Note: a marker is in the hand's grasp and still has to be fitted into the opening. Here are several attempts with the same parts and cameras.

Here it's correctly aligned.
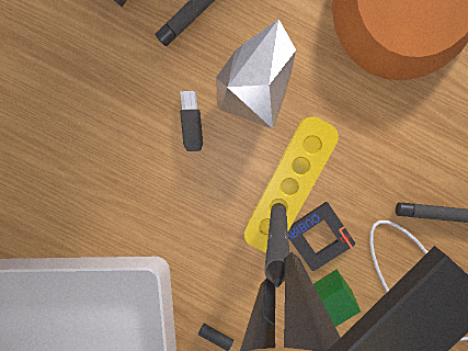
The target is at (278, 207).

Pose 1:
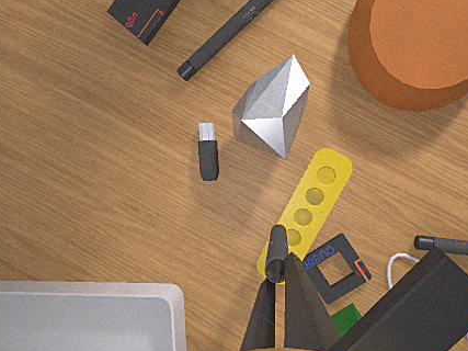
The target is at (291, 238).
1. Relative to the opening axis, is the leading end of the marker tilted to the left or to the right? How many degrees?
5° left
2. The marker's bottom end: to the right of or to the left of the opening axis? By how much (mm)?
11 mm left
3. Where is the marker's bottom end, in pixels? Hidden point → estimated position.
(278, 231)
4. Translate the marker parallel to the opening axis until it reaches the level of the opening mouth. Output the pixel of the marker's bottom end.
(278, 230)

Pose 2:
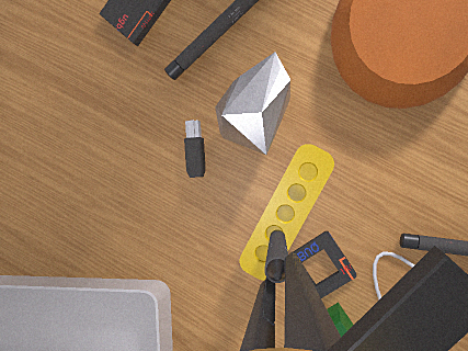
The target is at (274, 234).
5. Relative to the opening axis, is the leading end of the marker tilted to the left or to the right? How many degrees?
7° left
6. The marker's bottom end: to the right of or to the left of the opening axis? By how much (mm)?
3 mm right
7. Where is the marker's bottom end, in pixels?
(277, 237)
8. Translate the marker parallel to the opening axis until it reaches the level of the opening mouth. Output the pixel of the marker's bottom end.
(278, 236)

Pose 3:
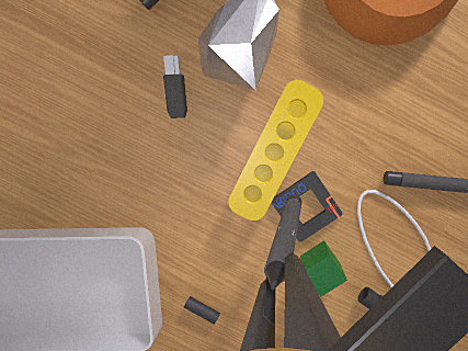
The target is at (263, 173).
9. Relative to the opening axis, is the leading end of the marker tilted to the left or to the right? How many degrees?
6° right
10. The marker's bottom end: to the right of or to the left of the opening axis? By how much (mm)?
25 mm right
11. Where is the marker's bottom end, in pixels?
(294, 201)
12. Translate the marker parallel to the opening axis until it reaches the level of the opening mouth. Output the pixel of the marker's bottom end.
(293, 199)

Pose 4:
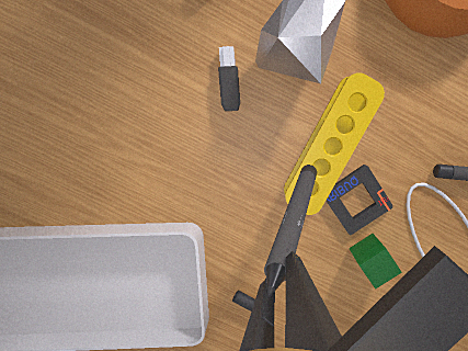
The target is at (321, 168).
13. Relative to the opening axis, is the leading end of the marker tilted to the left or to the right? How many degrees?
14° right
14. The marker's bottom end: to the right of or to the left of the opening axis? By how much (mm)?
12 mm left
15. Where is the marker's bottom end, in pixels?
(309, 171)
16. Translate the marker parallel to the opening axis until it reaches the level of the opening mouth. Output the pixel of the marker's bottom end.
(306, 168)

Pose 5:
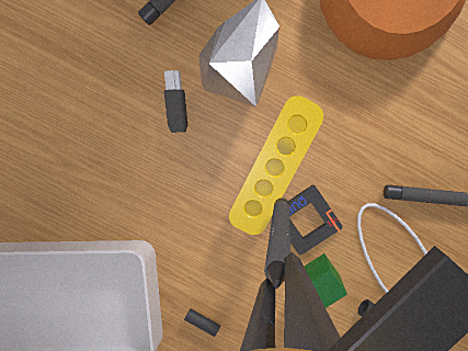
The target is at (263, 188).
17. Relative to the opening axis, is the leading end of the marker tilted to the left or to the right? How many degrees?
1° right
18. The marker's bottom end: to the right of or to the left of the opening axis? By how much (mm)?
15 mm right
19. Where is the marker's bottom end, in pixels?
(281, 205)
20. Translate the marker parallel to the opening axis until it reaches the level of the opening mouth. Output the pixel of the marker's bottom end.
(281, 202)

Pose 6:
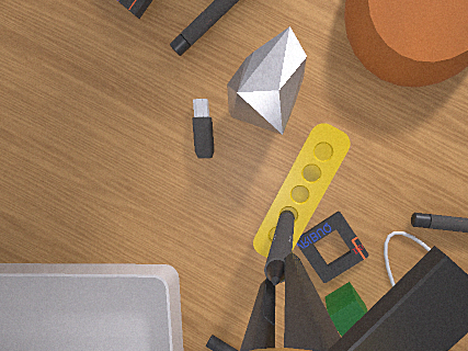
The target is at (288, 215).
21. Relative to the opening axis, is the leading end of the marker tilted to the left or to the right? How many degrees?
0°
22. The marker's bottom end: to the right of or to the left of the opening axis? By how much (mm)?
1 mm left
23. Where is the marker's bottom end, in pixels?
(286, 217)
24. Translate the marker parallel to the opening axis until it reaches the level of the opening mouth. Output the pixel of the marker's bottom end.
(287, 216)
